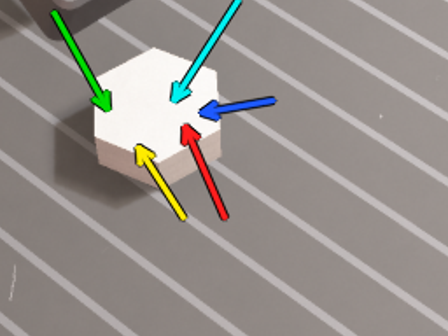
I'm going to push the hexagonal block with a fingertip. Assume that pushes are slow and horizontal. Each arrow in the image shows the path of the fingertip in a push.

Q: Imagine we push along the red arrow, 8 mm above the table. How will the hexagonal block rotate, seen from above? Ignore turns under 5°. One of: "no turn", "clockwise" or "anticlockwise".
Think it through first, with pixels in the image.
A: The push goes from (224, 217) to (185, 127).
In the image, it goes mostly up.
The center of mass is at (157, 117).
The push's line passes right of the center of mass.
Pushing up, right of the center of mass, turns it counterclockwise.
Answer: anticlockwise
